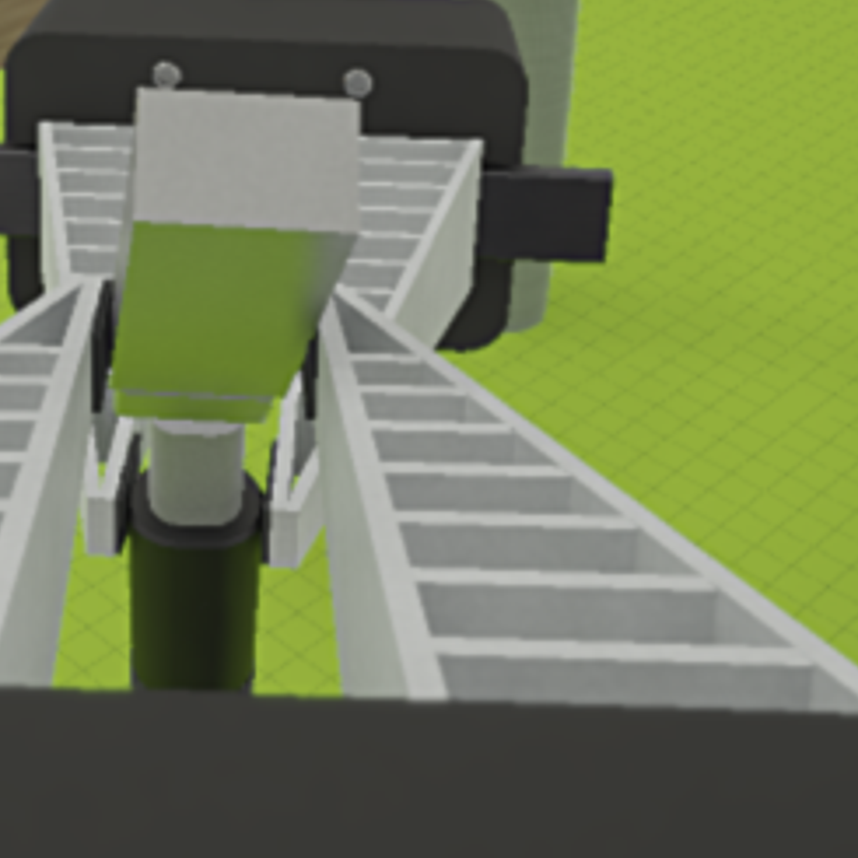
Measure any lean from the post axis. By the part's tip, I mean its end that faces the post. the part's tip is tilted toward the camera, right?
no
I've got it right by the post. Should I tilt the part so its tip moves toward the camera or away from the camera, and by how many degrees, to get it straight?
Tip toward the camera, 20°
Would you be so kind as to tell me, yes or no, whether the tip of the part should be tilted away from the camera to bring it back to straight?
No
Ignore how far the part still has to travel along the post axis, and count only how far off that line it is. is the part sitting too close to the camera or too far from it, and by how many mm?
too close to the camera, 4.1 mm
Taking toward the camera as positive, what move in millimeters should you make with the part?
-4.1 mm
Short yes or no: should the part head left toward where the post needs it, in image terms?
No
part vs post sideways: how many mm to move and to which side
0.7 mm, right
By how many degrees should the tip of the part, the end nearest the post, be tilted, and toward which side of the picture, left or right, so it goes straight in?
5° to the right
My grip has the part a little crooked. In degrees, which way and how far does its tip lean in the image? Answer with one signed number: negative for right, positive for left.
5°
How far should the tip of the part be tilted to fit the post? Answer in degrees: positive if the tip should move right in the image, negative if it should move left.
+5°
